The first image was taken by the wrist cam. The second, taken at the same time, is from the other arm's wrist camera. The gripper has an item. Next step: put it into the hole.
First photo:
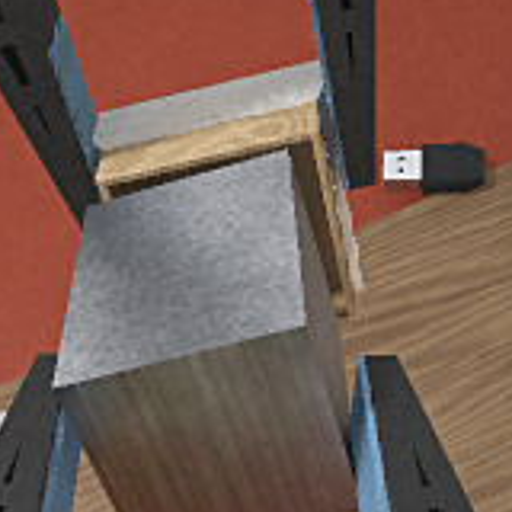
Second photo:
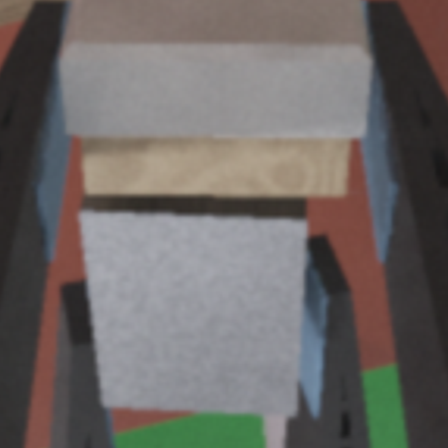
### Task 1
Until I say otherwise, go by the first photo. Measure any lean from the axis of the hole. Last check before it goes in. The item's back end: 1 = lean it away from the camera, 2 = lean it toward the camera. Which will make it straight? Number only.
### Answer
2
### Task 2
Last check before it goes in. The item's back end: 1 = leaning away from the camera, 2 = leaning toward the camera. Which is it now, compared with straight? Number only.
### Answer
1
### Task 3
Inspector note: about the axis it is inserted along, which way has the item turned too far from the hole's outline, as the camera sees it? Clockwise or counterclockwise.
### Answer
counterclockwise
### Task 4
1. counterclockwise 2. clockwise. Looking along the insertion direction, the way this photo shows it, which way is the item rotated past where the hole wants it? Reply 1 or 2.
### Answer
1
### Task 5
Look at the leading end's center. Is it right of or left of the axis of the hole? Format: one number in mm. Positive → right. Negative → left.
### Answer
-2.3
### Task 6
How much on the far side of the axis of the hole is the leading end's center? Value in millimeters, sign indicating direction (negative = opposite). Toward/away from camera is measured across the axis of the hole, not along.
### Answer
0.0
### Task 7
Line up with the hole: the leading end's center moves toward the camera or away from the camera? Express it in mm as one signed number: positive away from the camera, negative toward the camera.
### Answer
0.0
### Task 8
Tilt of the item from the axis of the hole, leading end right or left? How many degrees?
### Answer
left, 1°
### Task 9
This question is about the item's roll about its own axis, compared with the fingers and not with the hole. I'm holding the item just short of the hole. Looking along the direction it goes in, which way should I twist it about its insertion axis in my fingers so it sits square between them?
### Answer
Clockwise
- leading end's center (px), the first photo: [216, 264]
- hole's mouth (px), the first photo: [232, 253]
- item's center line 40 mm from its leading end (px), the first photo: [215, 437]
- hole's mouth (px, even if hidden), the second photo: [216, 117]
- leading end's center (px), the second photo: [201, 140]
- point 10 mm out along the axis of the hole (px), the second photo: [216, 171]
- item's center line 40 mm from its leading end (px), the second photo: [206, 321]
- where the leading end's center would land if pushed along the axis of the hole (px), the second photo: [201, 120]
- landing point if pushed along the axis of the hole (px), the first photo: [217, 252]
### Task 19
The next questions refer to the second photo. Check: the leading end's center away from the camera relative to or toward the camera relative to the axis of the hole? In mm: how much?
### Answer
toward, 0.6 mm
